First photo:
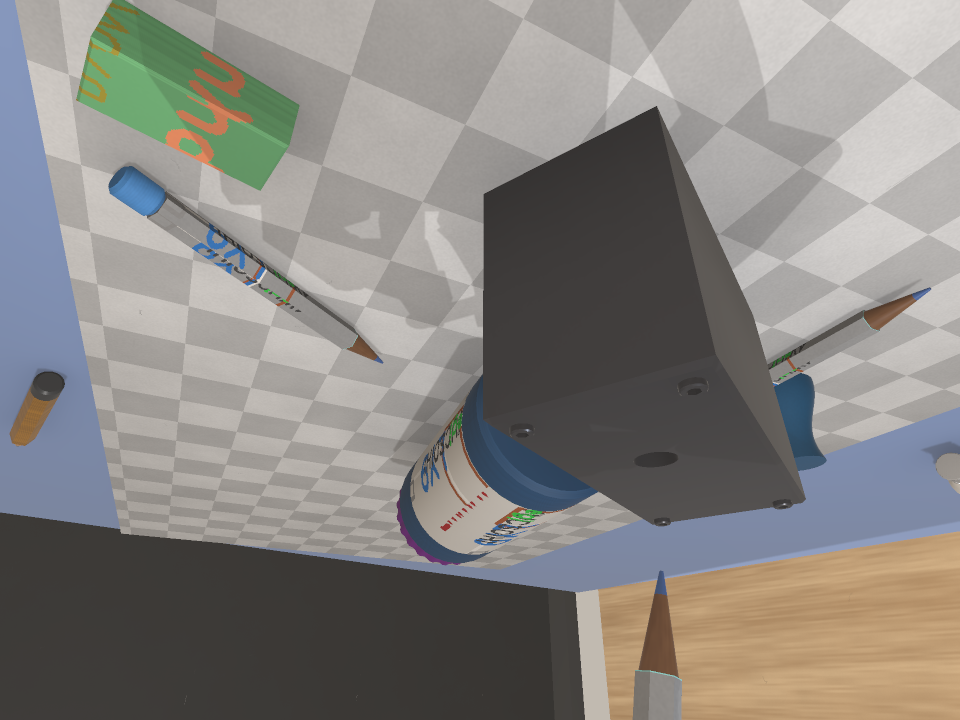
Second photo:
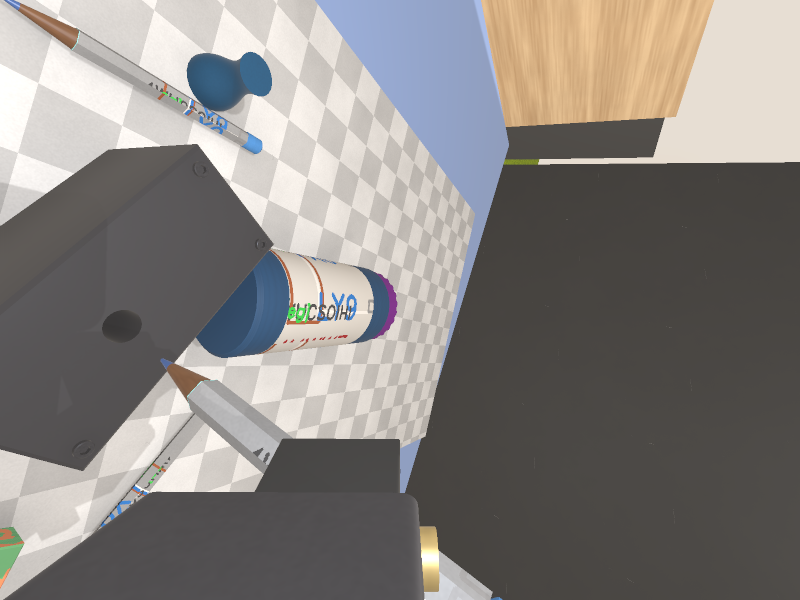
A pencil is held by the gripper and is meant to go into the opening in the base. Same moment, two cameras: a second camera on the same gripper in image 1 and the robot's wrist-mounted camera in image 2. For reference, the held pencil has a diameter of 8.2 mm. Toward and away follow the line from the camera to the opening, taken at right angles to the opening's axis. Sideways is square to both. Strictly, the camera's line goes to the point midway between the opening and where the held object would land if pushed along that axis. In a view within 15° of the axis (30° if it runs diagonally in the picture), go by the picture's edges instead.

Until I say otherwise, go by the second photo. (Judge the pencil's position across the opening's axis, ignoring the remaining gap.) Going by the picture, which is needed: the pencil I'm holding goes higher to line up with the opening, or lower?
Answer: higher

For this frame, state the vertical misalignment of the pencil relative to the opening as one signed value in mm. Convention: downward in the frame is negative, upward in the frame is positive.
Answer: -4 mm

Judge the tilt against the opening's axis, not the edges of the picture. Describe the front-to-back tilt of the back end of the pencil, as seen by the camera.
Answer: Leaning away from the camera

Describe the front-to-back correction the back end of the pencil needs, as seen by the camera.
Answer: Leaning toward the camera

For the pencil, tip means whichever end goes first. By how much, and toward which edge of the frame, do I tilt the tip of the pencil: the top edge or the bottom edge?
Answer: 9° toward the bottom edge

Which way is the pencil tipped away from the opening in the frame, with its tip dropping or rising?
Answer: rising
